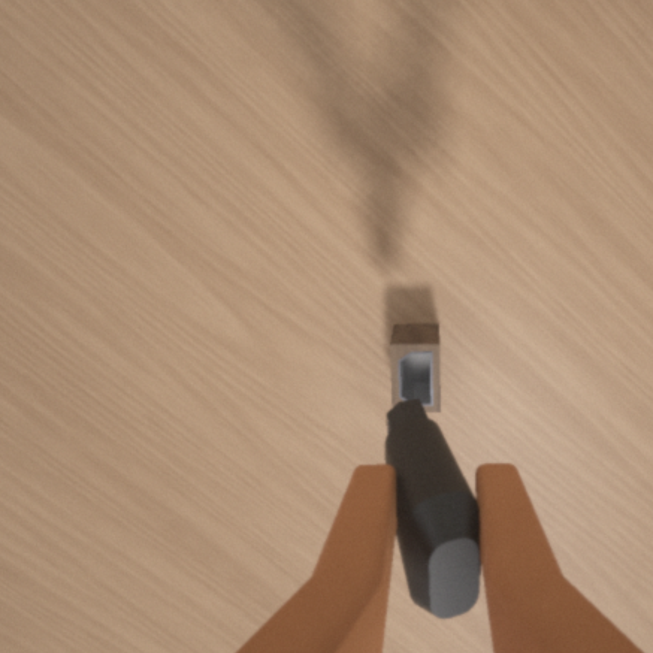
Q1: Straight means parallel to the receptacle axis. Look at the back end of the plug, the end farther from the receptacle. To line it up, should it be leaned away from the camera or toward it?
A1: Away
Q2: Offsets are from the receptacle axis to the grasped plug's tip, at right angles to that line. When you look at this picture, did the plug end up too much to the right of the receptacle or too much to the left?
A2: left
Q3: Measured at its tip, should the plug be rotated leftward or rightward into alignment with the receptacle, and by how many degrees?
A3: Rightward, 15°
